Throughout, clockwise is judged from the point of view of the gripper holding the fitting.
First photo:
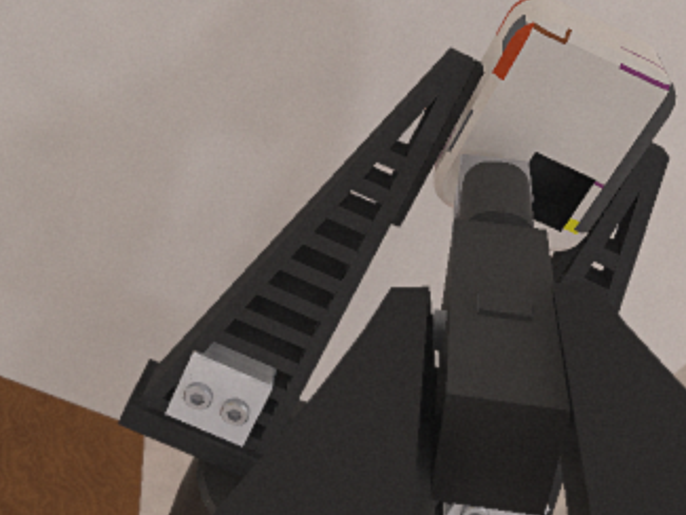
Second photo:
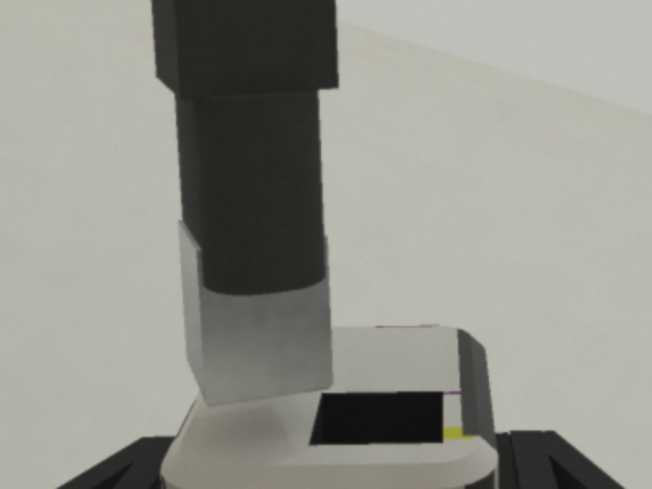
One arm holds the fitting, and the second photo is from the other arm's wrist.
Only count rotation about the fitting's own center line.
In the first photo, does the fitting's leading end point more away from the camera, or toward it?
away
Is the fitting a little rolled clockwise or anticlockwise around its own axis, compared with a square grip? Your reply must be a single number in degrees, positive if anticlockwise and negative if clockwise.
-10
